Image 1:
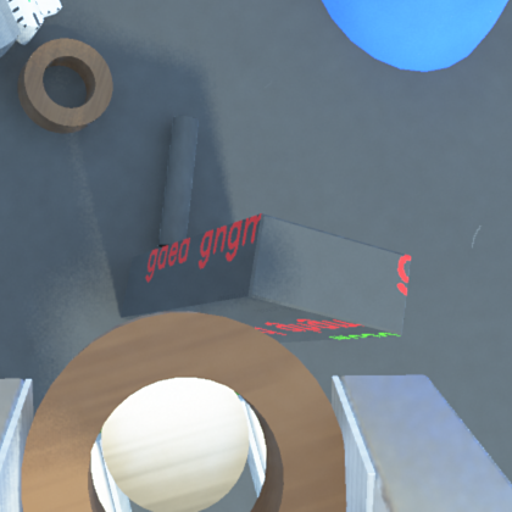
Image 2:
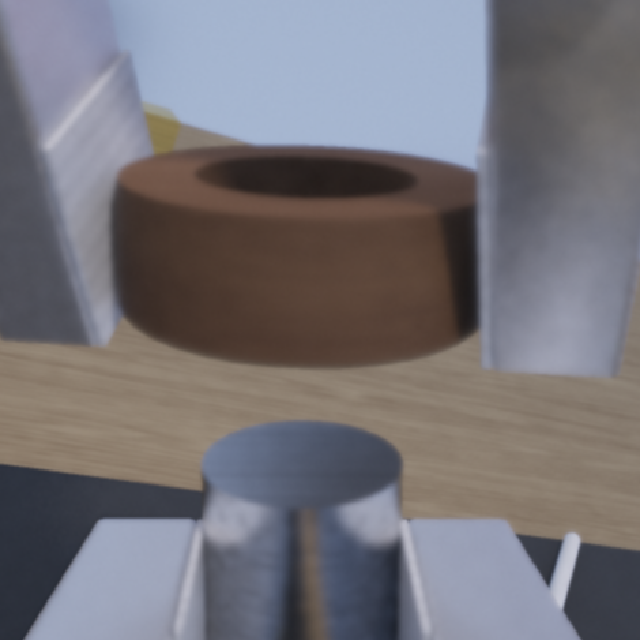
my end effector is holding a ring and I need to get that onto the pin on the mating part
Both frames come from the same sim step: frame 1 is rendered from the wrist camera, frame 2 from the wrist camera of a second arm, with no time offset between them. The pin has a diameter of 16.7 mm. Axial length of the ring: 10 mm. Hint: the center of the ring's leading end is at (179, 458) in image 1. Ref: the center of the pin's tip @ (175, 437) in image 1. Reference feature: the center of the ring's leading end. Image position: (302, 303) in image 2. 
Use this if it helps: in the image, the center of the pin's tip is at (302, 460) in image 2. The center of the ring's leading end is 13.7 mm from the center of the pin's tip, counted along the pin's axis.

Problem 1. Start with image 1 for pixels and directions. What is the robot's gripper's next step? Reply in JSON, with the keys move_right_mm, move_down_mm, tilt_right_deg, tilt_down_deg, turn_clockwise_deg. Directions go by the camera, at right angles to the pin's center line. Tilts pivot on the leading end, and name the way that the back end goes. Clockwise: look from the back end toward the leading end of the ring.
{"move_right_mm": 0.0, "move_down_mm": -0.2, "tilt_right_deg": -2, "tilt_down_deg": 0, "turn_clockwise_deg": 0}
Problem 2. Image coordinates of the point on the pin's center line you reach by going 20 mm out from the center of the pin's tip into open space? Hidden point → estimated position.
(180, 467)
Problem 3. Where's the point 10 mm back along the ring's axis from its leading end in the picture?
(186, 477)
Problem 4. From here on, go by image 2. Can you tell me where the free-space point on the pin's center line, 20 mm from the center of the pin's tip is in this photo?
(302, 225)
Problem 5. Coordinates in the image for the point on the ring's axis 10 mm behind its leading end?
(306, 179)
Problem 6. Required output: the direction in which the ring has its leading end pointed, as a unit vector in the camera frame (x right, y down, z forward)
[-0.03, 0.96, 0.27]
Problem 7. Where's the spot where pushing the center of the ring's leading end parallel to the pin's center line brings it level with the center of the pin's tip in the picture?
(302, 461)
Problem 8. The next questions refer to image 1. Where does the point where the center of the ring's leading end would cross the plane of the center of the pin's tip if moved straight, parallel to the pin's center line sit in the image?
(176, 439)
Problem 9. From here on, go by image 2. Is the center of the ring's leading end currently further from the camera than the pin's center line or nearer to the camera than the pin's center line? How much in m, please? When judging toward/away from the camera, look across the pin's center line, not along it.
0.000 m
